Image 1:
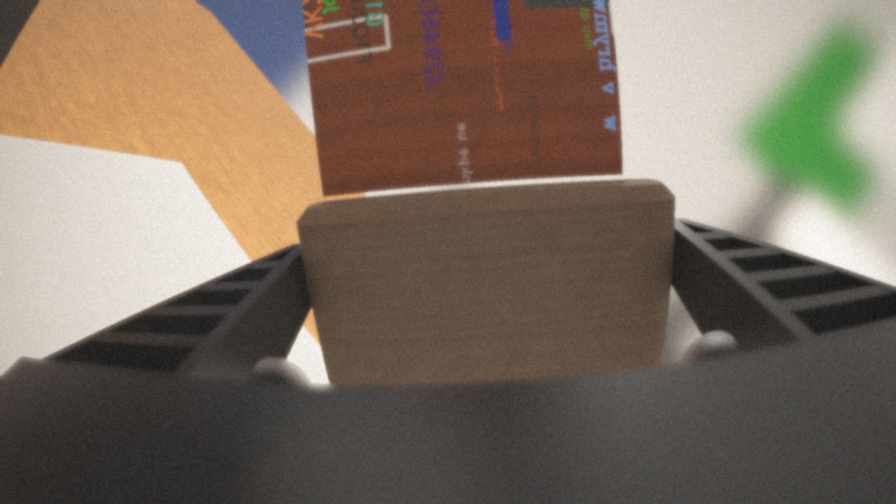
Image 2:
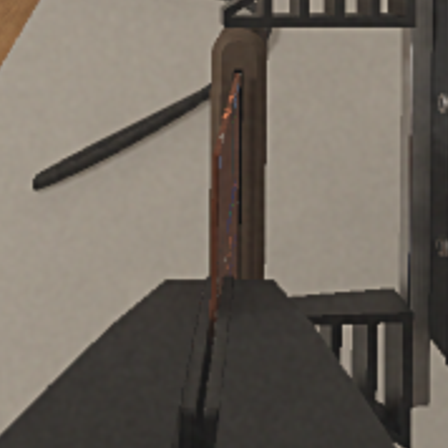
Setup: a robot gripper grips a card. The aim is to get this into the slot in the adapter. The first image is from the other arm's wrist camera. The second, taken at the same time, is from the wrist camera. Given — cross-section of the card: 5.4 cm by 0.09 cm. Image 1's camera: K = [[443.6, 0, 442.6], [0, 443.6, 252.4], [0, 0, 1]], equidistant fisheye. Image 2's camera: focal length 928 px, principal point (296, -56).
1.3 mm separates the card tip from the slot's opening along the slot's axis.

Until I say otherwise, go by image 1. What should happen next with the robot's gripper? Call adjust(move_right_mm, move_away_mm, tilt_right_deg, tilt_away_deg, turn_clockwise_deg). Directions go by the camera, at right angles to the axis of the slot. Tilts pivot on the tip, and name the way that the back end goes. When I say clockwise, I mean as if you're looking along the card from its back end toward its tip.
adjust(0.0, 0.0, 0, 0, 0)
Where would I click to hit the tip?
(471, 183)
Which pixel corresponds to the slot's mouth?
(472, 190)
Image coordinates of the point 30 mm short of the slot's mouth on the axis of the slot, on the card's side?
(456, 19)
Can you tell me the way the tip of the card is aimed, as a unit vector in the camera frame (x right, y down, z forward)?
[0.09, 0.96, 0.28]
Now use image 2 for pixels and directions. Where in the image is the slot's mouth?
(236, 190)
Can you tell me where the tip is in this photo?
(236, 191)
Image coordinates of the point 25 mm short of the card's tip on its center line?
(231, 223)
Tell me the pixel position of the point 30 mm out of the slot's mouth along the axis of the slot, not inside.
(231, 229)
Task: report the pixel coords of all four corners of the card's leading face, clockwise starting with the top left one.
(235, 79), (239, 79), (237, 304), (233, 304)
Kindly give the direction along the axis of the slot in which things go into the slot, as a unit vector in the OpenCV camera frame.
[-0.03, 0.01, 1.00]
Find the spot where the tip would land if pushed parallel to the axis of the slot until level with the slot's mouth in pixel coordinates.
(236, 190)
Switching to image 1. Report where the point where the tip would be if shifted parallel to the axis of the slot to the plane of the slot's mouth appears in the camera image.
(472, 190)
